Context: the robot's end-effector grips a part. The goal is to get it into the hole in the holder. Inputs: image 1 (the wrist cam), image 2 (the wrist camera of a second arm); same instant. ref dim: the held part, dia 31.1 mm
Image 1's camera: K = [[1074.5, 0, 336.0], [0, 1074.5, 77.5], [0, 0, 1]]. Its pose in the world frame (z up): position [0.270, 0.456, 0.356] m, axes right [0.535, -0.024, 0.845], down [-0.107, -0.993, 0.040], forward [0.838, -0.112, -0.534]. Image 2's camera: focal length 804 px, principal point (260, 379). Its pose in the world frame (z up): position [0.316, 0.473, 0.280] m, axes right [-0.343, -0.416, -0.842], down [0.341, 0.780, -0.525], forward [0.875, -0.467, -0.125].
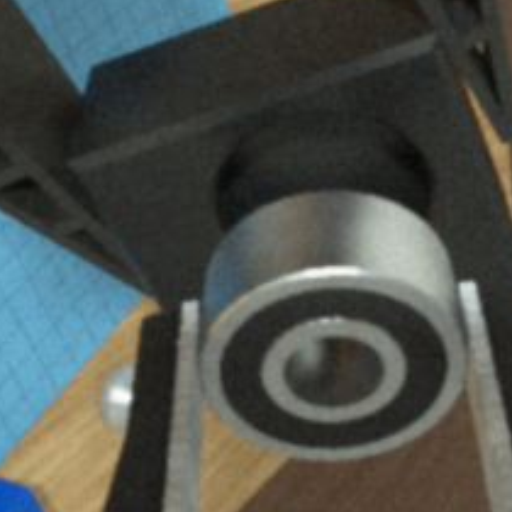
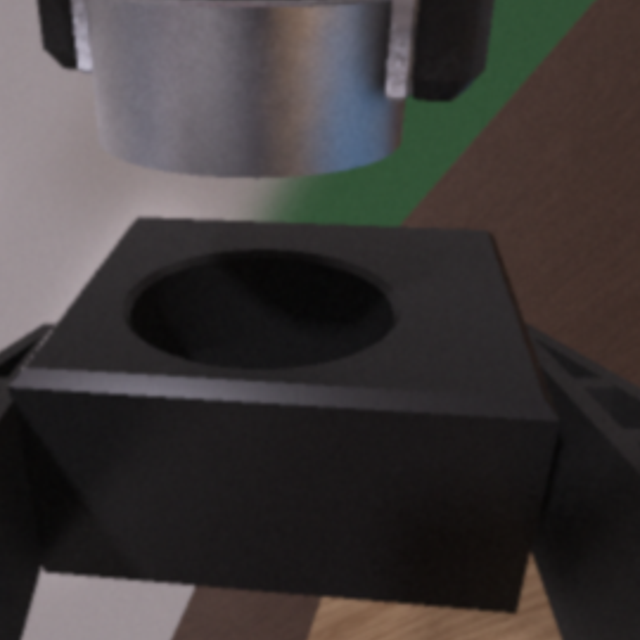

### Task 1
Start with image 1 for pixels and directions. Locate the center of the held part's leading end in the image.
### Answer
(329, 288)
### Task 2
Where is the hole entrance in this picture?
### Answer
(324, 205)
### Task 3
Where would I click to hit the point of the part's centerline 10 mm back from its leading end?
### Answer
(332, 347)
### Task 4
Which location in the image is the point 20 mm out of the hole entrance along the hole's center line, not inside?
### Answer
(331, 303)
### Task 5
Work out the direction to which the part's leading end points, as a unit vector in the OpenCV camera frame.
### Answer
[-0.04, -0.53, 0.85]
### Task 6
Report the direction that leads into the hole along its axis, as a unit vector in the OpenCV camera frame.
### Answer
[-0.05, -0.53, 0.85]
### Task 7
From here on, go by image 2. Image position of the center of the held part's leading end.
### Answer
(250, 133)
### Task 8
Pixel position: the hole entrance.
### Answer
(261, 300)
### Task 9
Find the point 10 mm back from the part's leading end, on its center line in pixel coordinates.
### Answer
(250, 29)
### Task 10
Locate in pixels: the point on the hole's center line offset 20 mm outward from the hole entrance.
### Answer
(261, 130)
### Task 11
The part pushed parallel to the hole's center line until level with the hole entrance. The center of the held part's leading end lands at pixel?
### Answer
(252, 310)
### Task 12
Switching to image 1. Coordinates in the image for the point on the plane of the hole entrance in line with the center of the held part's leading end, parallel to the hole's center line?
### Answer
(322, 189)
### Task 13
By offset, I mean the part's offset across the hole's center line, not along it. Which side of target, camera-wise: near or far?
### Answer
Near.
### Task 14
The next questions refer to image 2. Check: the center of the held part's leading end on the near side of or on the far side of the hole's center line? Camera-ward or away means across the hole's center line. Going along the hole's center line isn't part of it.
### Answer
near side
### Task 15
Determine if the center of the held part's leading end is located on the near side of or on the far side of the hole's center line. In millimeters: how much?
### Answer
3 mm to the near side
